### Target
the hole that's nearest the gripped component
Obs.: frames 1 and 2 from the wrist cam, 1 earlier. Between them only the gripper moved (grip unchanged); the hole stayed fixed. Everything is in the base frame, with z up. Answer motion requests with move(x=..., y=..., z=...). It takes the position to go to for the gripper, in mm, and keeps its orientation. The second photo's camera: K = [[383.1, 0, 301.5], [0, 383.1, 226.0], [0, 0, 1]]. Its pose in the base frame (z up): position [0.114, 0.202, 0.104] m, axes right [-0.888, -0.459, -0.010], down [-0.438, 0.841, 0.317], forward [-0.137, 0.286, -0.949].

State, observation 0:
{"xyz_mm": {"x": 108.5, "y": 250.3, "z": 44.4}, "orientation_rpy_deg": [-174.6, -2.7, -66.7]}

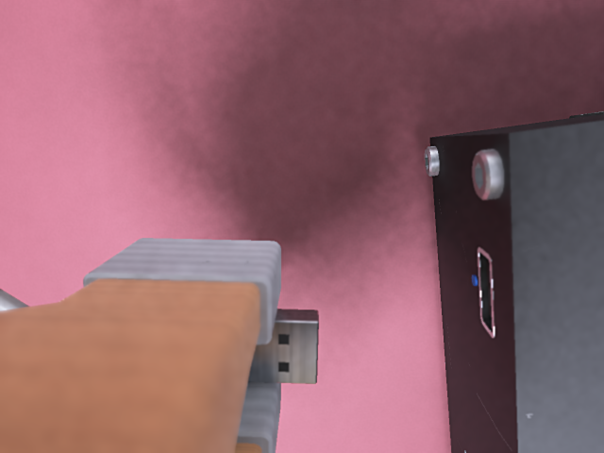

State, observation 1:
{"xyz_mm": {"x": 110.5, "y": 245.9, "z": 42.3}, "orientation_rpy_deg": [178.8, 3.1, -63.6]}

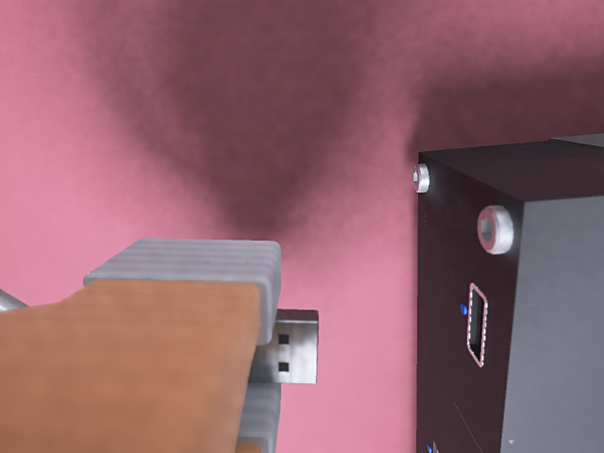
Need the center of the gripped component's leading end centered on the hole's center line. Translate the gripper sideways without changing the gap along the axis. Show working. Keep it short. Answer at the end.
Now at {"x": 110.5, "y": 245.9, "z": 42.3}
Move by {"x": 0.1, "y": -0.2, "z": -2.9}
x: 110.5 + 0.1 = 110.6
y: 245.9 - 0.2 = 245.7
z: 42.3 - 2.9 = 39.4
=> move(x=110.6, y=245.7, z=39.4)
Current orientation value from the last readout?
[178.8, 3.1, -63.6]
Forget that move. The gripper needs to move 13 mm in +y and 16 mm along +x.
move(x=126.5, y=258.9, z=42.3)
